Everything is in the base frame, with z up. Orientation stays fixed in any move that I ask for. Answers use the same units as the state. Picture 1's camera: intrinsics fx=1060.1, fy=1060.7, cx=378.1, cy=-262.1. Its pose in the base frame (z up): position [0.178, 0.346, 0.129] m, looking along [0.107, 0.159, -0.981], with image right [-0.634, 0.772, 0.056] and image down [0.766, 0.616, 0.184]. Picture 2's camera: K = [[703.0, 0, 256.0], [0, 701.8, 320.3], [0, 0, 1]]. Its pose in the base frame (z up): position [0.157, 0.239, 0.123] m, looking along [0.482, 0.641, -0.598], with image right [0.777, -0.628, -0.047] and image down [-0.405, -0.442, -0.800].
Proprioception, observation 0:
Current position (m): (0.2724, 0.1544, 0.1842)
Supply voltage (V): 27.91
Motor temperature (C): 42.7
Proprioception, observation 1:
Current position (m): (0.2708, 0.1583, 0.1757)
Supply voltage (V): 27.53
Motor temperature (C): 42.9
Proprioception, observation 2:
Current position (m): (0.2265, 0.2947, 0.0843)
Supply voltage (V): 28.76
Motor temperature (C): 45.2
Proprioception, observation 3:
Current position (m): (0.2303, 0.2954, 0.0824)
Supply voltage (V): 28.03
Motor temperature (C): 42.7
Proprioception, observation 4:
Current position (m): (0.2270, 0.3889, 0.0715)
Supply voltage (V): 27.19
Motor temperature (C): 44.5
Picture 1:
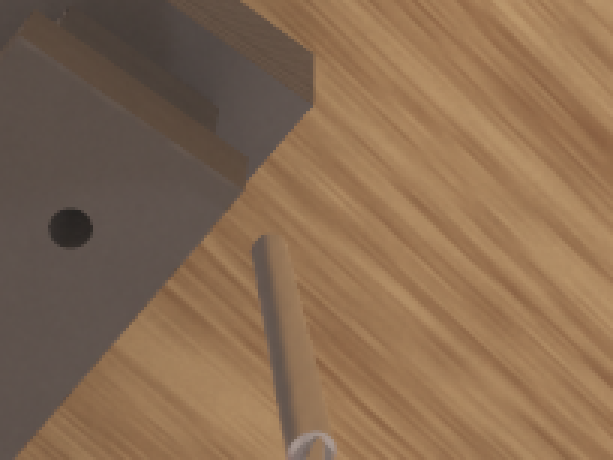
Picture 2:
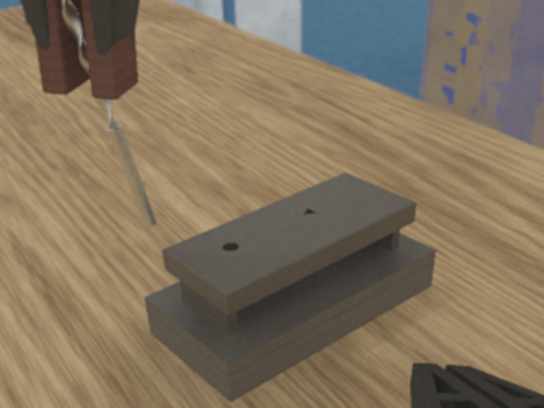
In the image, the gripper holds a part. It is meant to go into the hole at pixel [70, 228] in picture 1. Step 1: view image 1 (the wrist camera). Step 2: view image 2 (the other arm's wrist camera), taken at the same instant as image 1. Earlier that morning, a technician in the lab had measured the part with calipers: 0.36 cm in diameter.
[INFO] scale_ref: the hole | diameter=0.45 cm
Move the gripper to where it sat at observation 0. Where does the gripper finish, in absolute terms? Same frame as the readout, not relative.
(0.2724, 0.1544, 0.1842)
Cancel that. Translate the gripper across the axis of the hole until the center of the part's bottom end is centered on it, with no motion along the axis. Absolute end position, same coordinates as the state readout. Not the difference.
(0.2411, 0.3737, 0.0715)
